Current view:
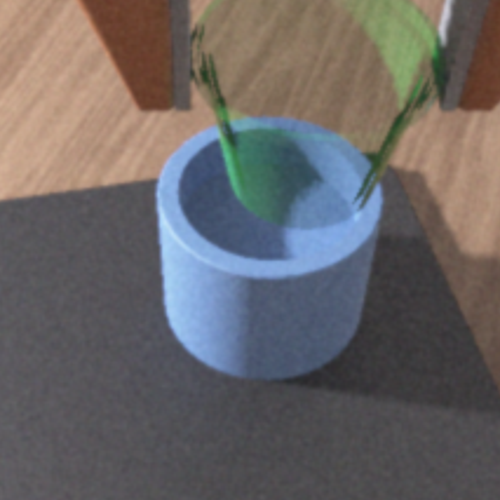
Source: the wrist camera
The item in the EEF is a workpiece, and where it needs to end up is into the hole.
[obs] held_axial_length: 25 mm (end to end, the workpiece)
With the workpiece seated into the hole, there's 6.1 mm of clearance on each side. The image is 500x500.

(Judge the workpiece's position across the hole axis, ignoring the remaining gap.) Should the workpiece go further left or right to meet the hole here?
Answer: left

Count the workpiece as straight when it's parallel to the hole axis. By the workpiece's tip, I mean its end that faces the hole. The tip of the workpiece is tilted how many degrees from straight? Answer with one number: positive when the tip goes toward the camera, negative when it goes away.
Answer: -4°

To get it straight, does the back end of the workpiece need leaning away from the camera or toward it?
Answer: Away from the camera

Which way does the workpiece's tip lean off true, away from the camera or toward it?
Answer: Away

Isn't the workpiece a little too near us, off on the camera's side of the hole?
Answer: Yes
